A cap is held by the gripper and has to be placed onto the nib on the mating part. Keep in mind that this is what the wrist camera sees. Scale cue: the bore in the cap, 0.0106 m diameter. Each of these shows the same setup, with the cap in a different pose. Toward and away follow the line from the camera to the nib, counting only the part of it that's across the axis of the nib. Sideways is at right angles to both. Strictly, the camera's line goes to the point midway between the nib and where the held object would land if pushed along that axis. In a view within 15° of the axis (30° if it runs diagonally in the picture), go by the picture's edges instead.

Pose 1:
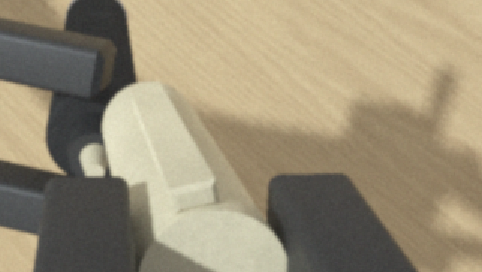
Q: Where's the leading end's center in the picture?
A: (148, 126)
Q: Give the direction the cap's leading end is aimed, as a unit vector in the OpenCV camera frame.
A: [-0.06, -0.29, 0.95]

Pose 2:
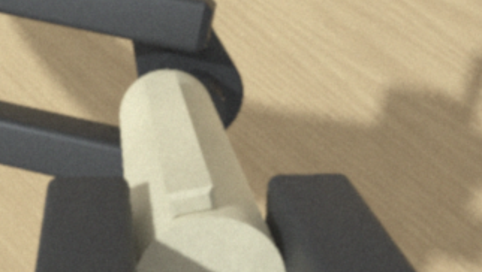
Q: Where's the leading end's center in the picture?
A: (166, 114)
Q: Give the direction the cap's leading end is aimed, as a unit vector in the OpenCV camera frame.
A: [-0.01, -0.33, 0.94]

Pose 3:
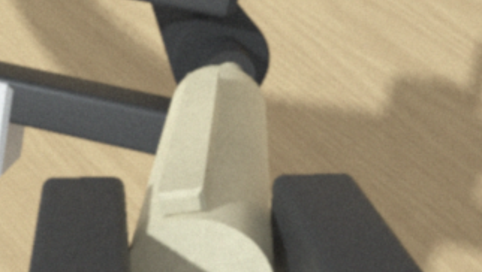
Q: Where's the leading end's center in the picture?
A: (218, 110)
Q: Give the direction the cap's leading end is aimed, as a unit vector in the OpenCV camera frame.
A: [0.17, -0.35, 0.92]
